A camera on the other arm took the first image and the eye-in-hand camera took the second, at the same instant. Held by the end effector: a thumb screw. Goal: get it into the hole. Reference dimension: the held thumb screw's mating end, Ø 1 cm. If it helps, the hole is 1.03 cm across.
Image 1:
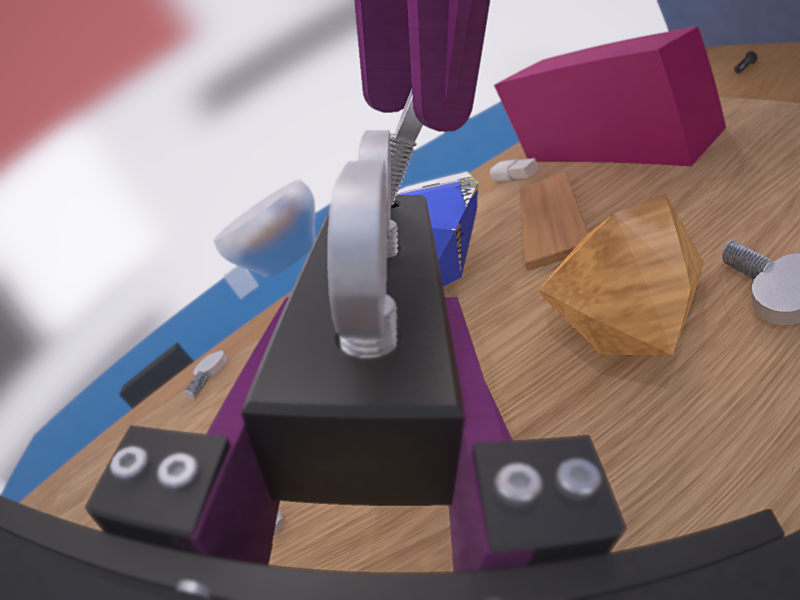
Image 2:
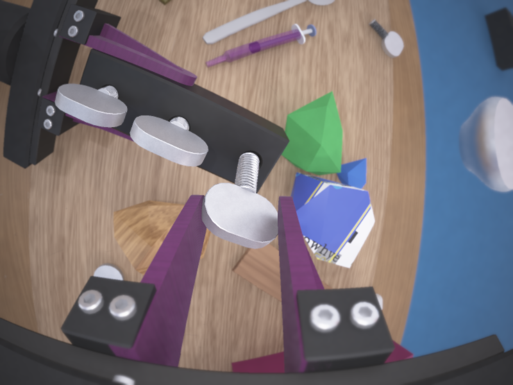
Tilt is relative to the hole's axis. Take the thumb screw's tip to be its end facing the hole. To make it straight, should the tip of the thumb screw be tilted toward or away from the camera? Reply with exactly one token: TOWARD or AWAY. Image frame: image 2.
AWAY
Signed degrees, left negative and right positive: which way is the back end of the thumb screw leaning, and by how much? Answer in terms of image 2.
-9°
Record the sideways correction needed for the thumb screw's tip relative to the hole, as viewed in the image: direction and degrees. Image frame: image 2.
Left, 9°
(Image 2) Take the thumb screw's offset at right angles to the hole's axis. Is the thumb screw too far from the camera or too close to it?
Too close to the camera, by 2 mm.
